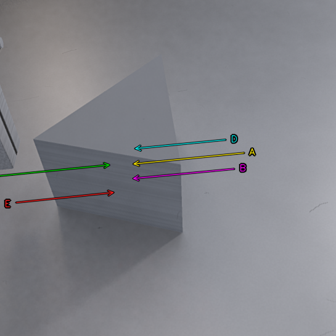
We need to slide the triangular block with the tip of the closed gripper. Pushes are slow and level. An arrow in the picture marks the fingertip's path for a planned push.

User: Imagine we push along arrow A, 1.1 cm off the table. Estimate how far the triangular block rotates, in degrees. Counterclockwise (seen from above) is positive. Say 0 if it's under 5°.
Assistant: 0

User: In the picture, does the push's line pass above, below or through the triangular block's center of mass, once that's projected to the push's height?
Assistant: Through it

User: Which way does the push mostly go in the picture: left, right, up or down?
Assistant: left
